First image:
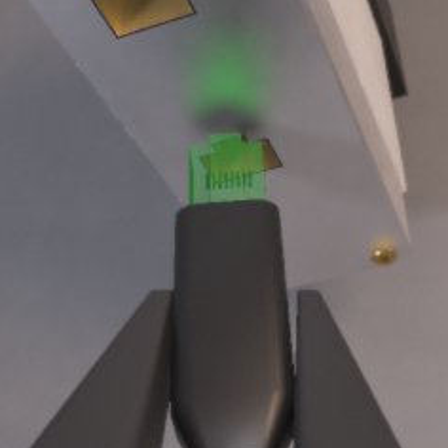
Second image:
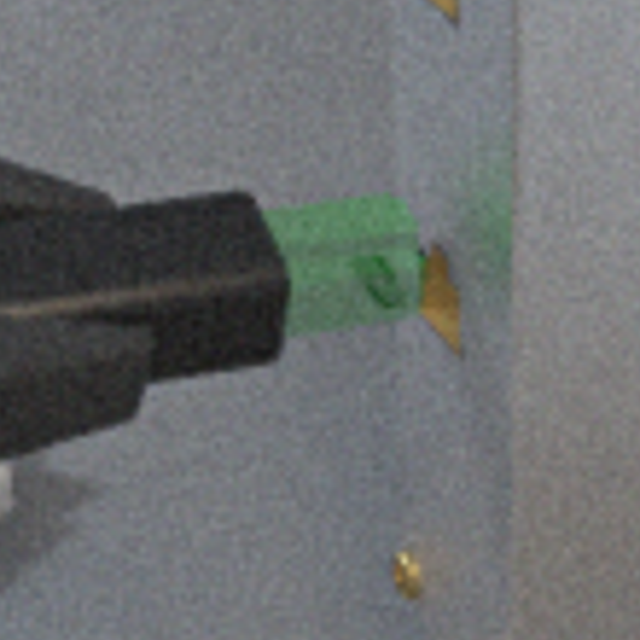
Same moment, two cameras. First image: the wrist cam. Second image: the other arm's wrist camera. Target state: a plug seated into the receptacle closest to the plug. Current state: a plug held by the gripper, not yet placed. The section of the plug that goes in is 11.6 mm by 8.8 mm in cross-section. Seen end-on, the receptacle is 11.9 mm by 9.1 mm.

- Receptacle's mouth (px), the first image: (241, 161)
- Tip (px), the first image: (227, 156)
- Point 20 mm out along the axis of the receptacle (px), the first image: (240, 257)
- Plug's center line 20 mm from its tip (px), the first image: (230, 254)
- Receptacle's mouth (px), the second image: (440, 302)
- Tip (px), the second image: (405, 254)
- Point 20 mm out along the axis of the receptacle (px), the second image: (249, 330)
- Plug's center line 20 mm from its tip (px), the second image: (215, 282)
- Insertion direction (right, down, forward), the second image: [0.97, -0.14, 0.21]
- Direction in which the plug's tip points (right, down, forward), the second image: [0.95, -0.14, 0.26]
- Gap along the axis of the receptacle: 4 mm
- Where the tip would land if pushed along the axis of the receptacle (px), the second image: (439, 249)
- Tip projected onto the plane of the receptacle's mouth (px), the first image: (227, 140)
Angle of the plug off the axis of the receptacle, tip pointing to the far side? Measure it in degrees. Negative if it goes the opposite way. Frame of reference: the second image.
3
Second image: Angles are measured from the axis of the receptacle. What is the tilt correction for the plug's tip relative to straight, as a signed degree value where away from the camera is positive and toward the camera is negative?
-3°
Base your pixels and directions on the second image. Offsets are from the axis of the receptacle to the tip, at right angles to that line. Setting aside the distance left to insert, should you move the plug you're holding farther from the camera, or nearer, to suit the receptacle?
Farther
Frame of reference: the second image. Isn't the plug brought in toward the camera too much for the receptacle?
Yes
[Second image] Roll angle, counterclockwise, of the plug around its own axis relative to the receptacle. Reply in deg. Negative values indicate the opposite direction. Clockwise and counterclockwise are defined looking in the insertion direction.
-19
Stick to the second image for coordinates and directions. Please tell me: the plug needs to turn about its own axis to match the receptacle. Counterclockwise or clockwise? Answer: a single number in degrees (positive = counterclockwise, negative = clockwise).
19
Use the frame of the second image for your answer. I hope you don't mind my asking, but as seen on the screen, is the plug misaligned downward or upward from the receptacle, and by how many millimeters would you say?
Upward, 5 mm
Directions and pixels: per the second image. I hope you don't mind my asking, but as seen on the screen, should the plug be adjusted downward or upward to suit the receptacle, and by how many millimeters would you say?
Downward, 5 mm
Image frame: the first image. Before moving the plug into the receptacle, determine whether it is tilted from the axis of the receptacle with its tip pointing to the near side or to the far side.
Far side
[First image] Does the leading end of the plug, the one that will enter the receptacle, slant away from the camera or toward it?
away
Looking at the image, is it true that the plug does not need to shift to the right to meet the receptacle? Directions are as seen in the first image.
No
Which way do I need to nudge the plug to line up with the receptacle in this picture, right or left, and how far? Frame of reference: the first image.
Right, 2 mm
